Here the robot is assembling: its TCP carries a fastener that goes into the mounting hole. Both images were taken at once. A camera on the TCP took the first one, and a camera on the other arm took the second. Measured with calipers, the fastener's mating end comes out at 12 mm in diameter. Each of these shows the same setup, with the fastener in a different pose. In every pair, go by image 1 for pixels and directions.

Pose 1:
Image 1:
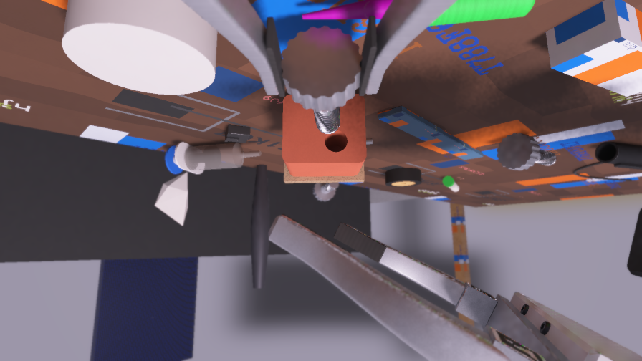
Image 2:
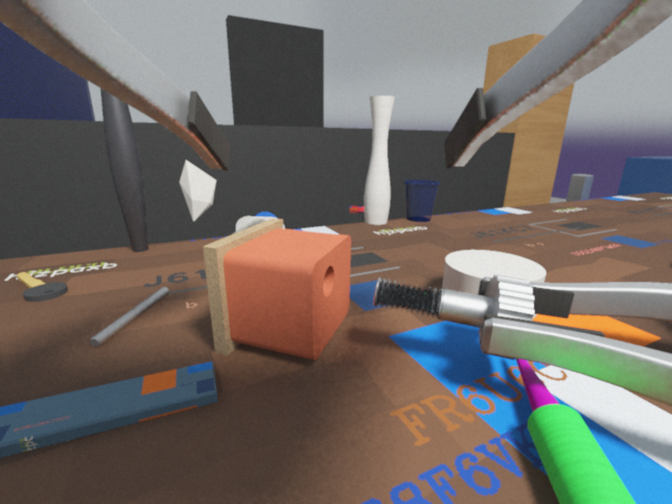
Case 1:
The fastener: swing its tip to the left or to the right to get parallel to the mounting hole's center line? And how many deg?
4 degrees left
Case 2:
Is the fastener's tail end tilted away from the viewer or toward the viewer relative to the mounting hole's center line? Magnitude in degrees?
4 degrees away
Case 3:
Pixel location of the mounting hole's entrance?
[335, 141]
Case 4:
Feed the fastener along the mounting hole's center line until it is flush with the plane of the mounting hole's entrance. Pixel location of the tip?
[327, 135]

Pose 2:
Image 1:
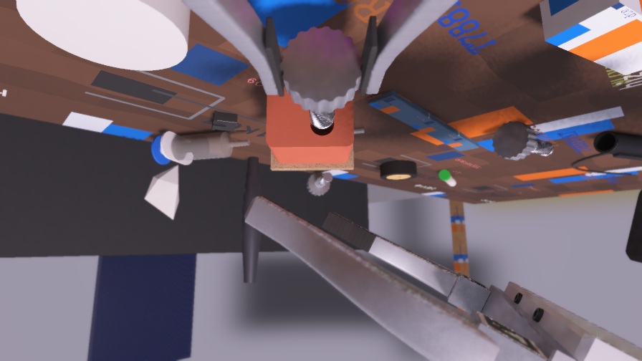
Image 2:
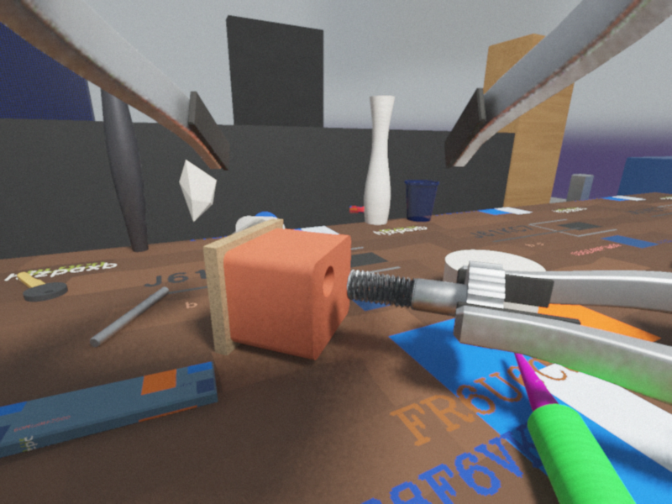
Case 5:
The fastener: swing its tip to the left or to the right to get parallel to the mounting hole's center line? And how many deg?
0 degrees
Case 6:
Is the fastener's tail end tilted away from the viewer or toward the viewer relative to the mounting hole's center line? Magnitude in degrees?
0 degrees
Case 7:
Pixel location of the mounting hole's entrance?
[322, 124]
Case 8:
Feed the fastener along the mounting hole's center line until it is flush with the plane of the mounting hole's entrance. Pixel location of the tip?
[322, 124]

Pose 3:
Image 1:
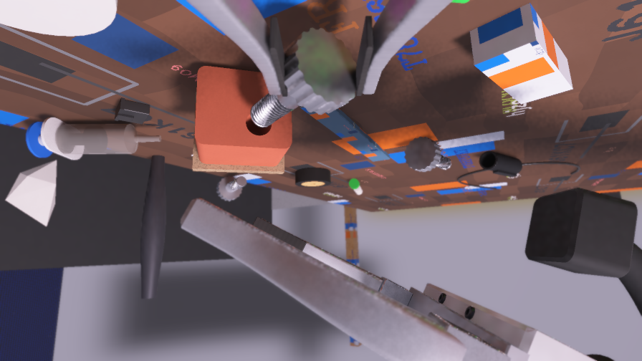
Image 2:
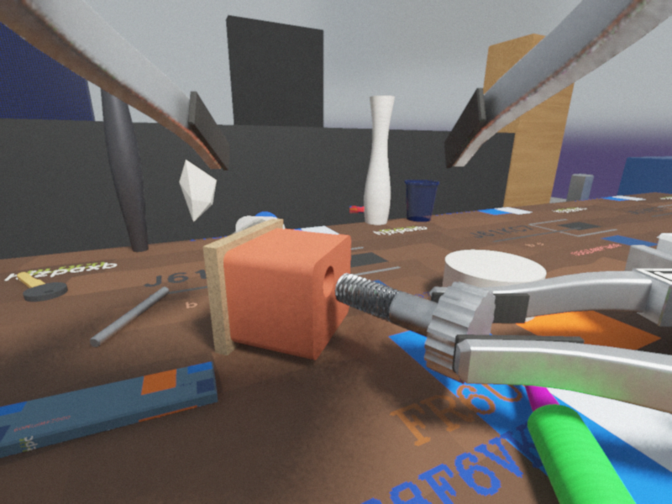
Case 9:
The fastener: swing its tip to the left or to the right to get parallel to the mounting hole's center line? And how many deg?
20 degrees right
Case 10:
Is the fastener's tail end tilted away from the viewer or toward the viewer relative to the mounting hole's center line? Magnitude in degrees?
7 degrees away
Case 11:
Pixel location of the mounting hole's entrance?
[258, 123]
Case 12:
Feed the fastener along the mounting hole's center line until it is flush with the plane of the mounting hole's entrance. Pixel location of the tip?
[259, 120]

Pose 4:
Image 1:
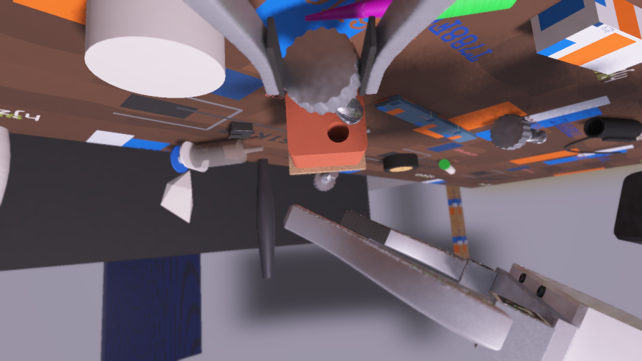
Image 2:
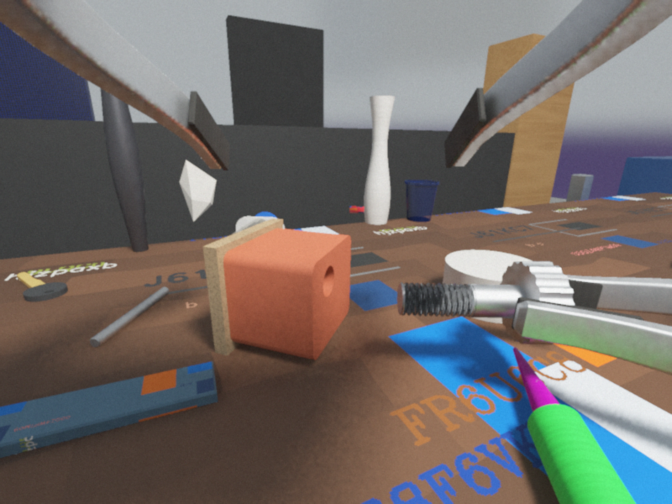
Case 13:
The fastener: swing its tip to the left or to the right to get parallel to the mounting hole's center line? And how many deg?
18 degrees left
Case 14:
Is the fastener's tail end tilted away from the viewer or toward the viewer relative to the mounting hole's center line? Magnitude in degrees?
4 degrees toward
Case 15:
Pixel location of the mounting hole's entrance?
[338, 132]
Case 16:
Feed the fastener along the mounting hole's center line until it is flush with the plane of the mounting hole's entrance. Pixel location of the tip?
[347, 131]

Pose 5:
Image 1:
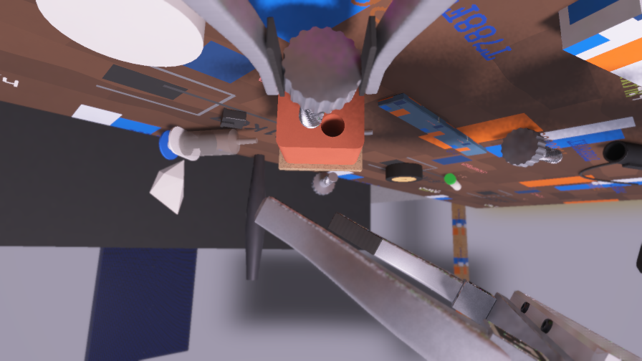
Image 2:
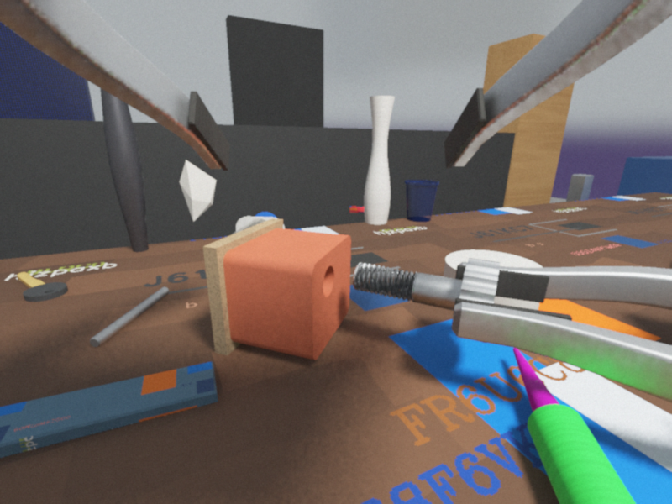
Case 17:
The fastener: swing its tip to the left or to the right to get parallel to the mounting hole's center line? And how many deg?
7 degrees right
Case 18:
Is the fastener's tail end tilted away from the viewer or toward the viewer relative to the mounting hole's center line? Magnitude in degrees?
0 degrees
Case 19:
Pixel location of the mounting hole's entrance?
[332, 125]
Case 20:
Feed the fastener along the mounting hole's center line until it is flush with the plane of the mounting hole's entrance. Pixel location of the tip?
[311, 123]
